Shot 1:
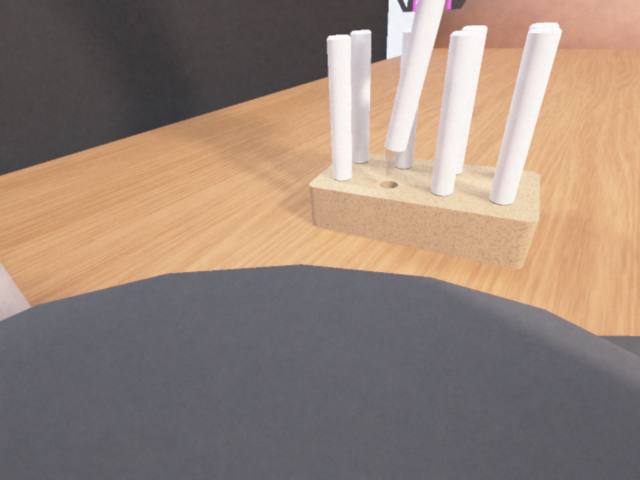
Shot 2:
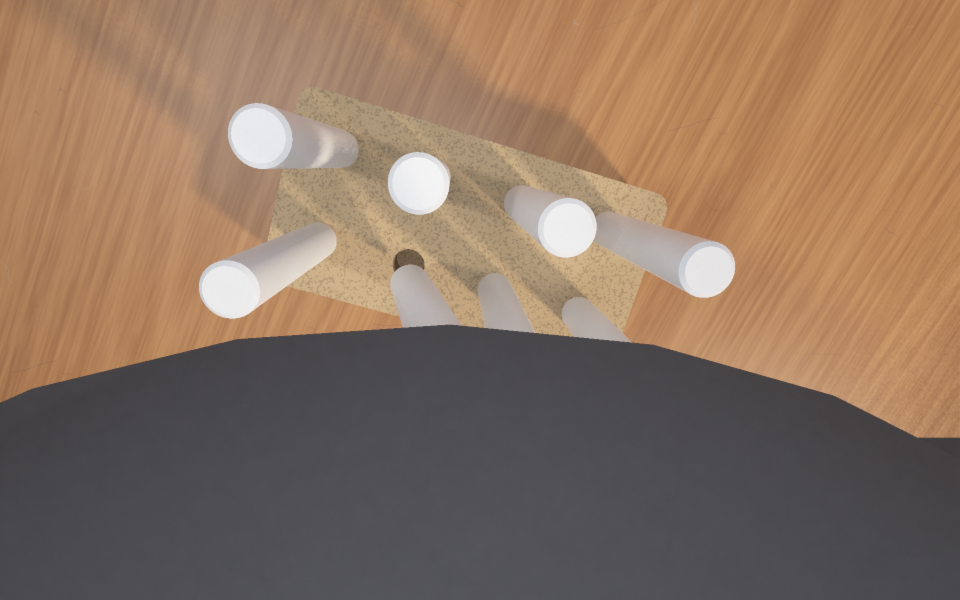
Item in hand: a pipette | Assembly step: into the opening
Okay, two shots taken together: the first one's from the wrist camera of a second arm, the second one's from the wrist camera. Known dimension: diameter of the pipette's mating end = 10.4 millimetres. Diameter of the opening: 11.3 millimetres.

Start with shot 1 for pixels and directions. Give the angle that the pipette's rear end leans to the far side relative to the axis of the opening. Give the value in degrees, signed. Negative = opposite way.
-1

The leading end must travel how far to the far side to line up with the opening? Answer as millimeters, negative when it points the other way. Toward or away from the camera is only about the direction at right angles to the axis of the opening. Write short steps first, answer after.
Leading end at (388, 174), opening at (388, 184)
Gap along the axis ≈ 7.3 mm
Pushed straight in, it lands at (387, 185)
Its miss has a component of 1.0 px to the near side
Scale that way ≈ 0.68 px/mm
Offset = 1.0 / 0.68 = 1.5 mm
Answer: +1.5

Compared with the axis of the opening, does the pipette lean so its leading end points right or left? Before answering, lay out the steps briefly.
Leading end at (388, 174)
50 mm back along its center line: (410, 86)
If it were straight, that would be at (393, 84)
The difference has a component of 17.2 px right
At about 1.96 px/mm, that's 17.2 / 1.96 = 8.8 mm
Its rear end leans asin(8.8 / 50) = 10° that way, so its leading end points left
Answer: left
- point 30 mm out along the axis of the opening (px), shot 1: (391, 136)
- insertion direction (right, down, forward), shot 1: [0.06, 0.82, 0.57]
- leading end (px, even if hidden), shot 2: (405, 273)
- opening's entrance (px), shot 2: (408, 265)
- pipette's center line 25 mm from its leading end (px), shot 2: (413, 289)
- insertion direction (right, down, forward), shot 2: [-0.05, -0.24, 0.97]
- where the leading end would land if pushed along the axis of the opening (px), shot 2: (406, 269)

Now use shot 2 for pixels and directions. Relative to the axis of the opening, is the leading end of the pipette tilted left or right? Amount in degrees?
left, 10 degrees
